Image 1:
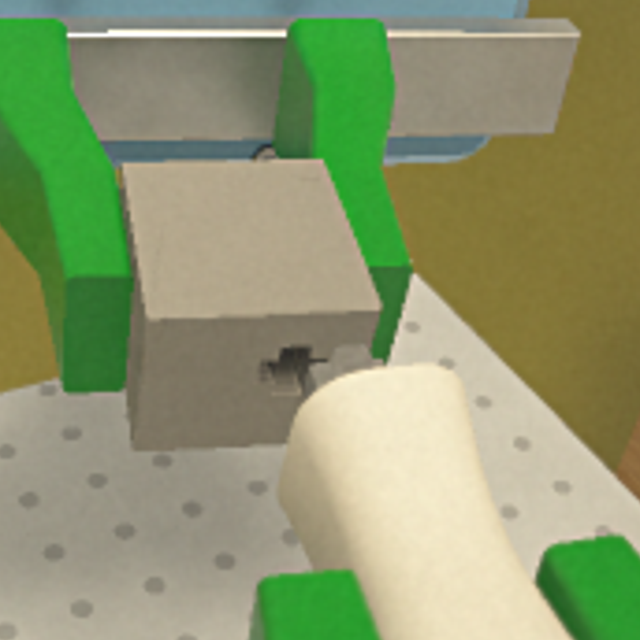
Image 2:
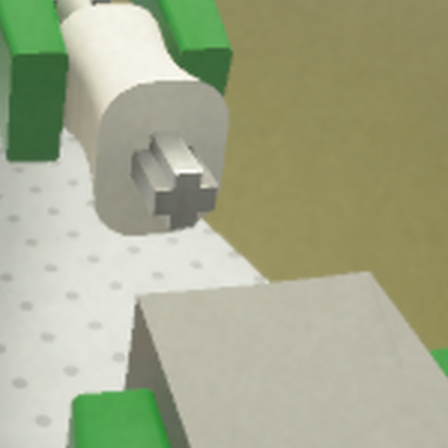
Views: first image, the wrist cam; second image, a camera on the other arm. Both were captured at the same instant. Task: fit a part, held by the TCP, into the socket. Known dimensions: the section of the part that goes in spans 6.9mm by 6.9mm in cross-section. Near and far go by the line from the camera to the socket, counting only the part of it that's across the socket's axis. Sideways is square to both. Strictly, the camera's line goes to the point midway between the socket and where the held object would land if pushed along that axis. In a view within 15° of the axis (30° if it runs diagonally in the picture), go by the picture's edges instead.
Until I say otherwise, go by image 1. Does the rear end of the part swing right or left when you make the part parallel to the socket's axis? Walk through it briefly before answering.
Leading end at x=342, y=372
20 mm back along its center line: x=407, y=550
If it were straight, that would be at x=398, y=552
The difference has a component of 8.8 px right
At about 12.94 px/mm, that's 8.8 / 12.94 = 0.7 mm
Its rear end leans asin(0.7 / 20) = 2° that way, so its leading end points left
Answer: Left

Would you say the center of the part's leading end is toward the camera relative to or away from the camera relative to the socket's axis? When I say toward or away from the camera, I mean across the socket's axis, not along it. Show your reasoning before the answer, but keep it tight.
Image 1: leading end at x=342, y=372, socket at x=291, y=371
Image 2: leading end at x=185, y=201, socket at x=207, y=355
Let g be the gap along the axis, d the offset away from image 1's camera, and s the offset to the right in image 1
s ≈ 4.6 mm
In image 1 it looks 1.4 mm out along the axis: 0.74 g + 0.67 d - 0.02 s = 1.4
In image 2 it looks 15.3 mm out along the axis: 0.69 g - 0.5 d + 0.53 s = 15.3
Solving: g = 11.3 mm, d = -10.2 mm
Answer: Toward

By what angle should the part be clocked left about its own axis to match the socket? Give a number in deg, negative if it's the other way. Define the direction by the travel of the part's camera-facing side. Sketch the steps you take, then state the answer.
Across its leading end, its midline runs from x=305, y=375 to x=378, y=369
Matched to the socket, that would run from x=305, y=375 to x=378, y=369
So it's rolled about 0°
Answer: 0

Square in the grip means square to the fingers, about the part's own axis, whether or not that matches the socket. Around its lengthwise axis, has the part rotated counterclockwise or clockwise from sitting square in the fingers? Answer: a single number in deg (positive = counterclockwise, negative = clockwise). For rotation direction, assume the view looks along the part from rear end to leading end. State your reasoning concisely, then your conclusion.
Across its leading end, its midline runs from x=305, y=375 to x=378, y=369
Square in the fingers, that would run from x=305, y=375 to x=378, y=369
So it's rolled about 0°
Answer: 0

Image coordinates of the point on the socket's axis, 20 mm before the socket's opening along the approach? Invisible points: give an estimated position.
x=333, y=525

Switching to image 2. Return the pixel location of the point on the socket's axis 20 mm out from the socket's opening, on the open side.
x=160, y=247

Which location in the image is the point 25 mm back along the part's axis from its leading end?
x=126, y=103

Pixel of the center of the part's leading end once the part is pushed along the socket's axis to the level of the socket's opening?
x=217, y=261

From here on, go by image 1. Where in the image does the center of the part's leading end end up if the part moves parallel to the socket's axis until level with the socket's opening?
x=315, y=290

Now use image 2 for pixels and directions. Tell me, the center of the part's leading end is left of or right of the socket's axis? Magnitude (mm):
4.6 mm right

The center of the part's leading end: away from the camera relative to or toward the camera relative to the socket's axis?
Toward

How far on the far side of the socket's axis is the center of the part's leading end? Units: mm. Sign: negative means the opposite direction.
-10.2
